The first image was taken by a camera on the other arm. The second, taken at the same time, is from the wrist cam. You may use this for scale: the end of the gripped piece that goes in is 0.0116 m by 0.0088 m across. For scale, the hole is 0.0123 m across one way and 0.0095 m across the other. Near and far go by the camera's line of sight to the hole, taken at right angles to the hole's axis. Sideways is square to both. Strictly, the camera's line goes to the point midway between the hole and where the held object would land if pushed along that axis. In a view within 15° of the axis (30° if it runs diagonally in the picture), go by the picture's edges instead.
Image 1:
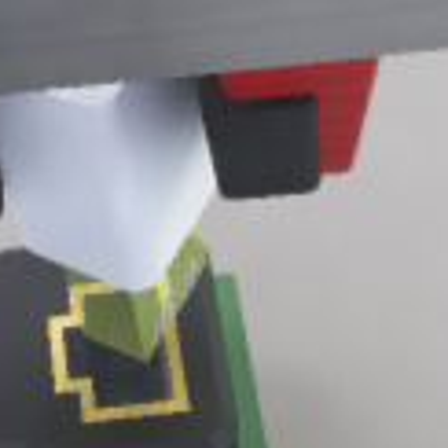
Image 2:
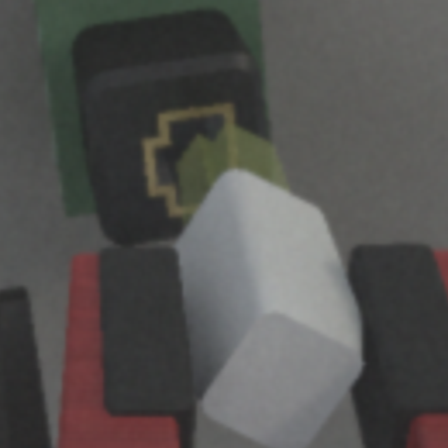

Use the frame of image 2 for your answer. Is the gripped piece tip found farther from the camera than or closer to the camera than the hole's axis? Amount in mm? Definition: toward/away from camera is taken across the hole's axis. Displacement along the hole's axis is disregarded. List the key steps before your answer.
Image 2: tip at [225, 169], hole at [200, 160]
Image 1: tip at [146, 299], hole at [127, 346]
Let g be the gap along the axis, d the offset away from image 2's camera, and s the offset to the right in image 2
s ≈ 2.4 mm
In image 2 it looks 2.1 mm out along the axis: 0.52 g + 0.85 d - 0.01 s = 2.1
In image 1 it looks 4.1 mm out along the axis: 0.51 g - 0.81 d + 0.28 s = 4.1
Solving: g = 5.4 mm, d = -0.8 mm
So: closer, 0.8 mm
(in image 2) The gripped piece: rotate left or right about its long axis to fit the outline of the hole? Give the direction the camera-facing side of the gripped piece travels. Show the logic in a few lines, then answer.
Across its tip, its midline runs from [194, 153] to [256, 185]
Matched to the hole, that would run from [189, 172] to [261, 165]
So it's rolled about 36° right
So: left
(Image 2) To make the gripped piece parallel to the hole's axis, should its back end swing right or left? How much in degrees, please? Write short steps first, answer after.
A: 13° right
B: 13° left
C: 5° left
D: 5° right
Tip at [225, 169]
30 mm back along its center line: [266, 327]
If it were straight, that would be at [296, 324]
The difference has a component of 28.3 px left
At about 10.13 px/mm, that's 28.3 / 10.13 = 2.8 mm
Its back end leans asin(2.8 / 30) = 5° that way, so its tip points right
So: D
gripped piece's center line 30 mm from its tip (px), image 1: [98, 94]
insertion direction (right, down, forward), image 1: [0.06, 0.66, 0.75]
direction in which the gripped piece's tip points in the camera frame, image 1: [0.15, 0.64, 0.75]
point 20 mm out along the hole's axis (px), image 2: [238, 250]
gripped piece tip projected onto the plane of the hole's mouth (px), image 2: [215, 147]
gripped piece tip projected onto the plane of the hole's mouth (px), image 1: [147, 330]
